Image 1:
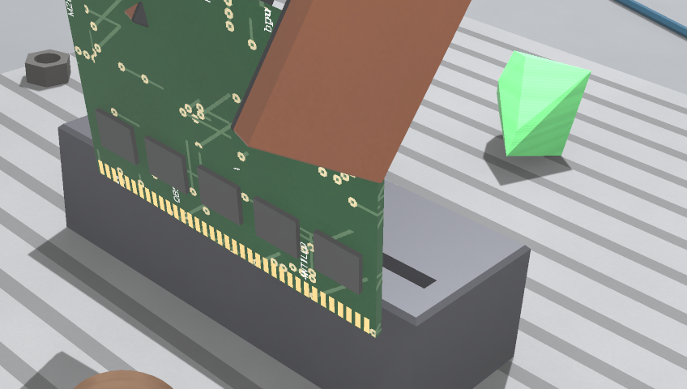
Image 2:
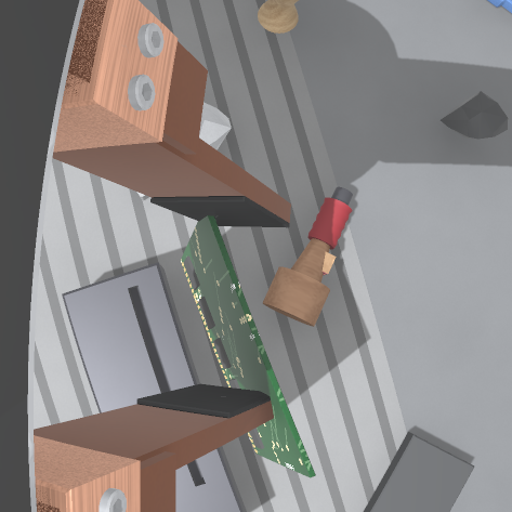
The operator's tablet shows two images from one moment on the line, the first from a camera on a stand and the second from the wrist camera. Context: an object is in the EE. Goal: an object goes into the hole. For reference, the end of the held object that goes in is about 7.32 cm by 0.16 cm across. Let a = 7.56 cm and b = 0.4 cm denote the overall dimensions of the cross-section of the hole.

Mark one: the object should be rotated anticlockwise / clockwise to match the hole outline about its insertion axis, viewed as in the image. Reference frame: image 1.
clockwise
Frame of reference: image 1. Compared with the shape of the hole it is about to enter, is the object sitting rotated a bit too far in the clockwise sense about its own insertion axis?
No
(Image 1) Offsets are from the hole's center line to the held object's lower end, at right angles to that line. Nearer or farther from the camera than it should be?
nearer
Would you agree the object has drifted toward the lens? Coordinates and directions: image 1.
Yes
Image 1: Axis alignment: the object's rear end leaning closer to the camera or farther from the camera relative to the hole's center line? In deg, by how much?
closer, 10.6°
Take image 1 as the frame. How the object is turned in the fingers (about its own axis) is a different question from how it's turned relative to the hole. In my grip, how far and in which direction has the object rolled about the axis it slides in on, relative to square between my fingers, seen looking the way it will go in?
23.6° counterclockwise
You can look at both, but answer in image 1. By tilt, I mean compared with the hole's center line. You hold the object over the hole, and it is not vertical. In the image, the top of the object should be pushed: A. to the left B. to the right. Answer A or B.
B
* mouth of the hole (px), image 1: (289, 210)
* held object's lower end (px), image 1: (228, 246)
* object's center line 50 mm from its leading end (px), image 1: (205, 24)
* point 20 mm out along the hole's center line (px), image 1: (291, 125)
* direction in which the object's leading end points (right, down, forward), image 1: [0.01, 0.76, 0.65]
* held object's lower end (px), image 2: (218, 356)
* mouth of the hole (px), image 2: (165, 388)
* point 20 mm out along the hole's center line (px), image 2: (160, 396)
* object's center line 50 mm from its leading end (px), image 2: (251, 345)
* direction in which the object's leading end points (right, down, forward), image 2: [-0.35, 0.14, 0.93]
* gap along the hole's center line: 3.0 mm
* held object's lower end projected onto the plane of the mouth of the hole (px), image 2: (218, 356)
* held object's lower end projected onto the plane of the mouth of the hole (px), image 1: (228, 259)
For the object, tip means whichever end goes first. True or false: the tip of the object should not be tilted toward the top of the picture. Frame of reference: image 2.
False
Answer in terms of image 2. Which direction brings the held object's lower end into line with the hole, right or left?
left
